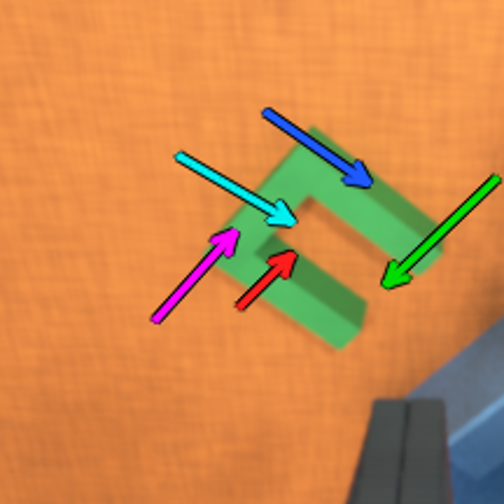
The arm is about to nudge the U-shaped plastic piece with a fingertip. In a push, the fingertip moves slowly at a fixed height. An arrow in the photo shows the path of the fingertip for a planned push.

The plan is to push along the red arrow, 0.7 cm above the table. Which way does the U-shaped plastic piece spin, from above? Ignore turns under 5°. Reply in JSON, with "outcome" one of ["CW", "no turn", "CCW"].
{"outcome": "no turn"}
